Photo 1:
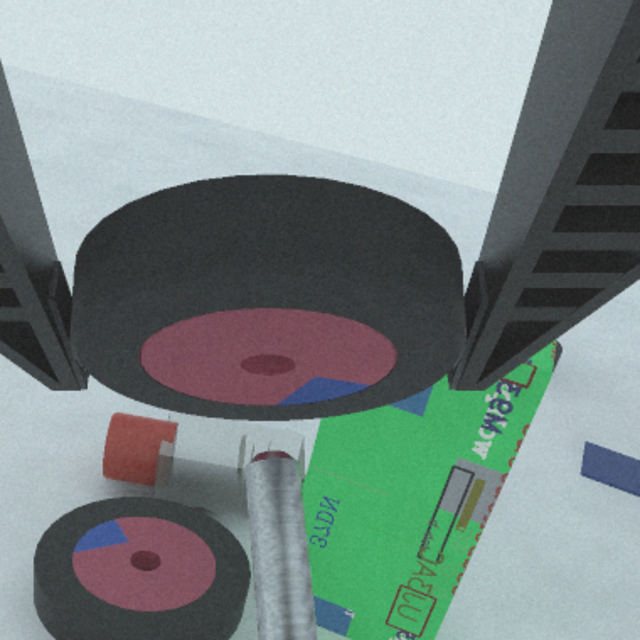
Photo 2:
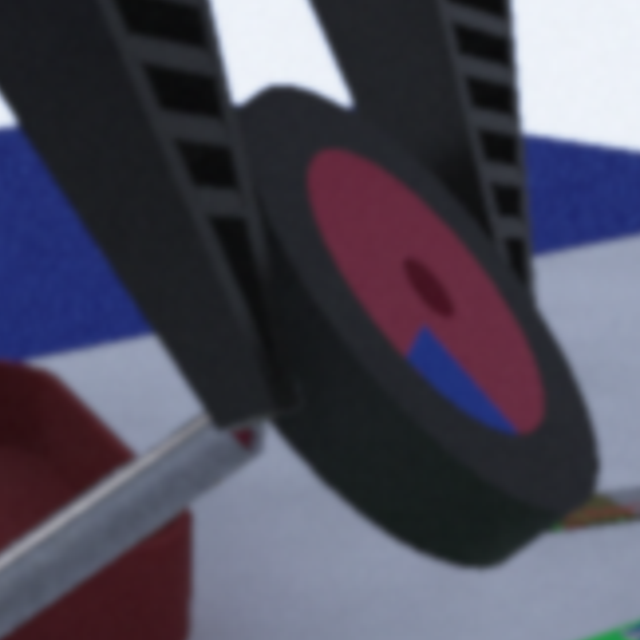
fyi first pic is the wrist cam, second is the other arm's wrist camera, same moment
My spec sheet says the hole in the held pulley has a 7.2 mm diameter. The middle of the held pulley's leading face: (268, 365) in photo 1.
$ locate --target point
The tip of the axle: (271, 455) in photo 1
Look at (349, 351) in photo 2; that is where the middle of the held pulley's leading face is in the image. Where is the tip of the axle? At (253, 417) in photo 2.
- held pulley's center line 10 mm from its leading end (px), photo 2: (425, 290)
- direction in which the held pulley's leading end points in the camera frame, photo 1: [0.00, 0.98, -0.21]
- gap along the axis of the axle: 12.2 mm

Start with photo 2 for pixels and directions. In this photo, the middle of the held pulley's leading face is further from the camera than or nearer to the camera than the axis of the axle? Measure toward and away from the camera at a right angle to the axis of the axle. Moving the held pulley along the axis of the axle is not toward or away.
nearer
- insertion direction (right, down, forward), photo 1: [0.09, 0.97, -0.24]
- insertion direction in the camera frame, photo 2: [-0.79, 0.57, 0.23]
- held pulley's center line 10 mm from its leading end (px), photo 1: (268, 293)
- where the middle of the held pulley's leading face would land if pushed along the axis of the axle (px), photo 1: (276, 455)

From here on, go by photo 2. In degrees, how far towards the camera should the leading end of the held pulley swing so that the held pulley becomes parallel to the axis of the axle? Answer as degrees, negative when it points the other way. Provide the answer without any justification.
+4

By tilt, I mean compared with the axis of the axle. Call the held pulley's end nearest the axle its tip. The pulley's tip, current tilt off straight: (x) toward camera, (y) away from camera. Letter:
y

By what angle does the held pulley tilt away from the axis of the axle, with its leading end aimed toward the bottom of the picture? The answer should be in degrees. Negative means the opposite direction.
+3

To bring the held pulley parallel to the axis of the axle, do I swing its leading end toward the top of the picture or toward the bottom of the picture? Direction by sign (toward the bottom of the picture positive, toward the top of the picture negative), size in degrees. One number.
-3
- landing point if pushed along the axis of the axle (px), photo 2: (251, 420)
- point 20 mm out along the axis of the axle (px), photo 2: (414, 304)
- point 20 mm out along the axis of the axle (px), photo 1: (257, 309)

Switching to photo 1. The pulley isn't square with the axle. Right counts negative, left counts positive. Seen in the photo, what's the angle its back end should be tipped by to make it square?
5°

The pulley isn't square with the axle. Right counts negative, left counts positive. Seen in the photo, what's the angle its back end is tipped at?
-5°
